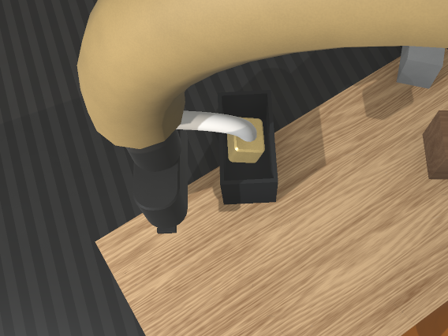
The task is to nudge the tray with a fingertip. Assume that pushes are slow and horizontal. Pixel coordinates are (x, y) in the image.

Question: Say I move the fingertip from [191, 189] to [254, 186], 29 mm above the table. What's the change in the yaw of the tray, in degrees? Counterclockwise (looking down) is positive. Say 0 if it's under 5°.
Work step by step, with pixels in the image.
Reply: In the image, it goes mostly right.
The center of mass is at [247, 149].
The push's line passes below the center of mass.
Pushing right, below the center of mass, turns it counterclockwise.
Answer: 33
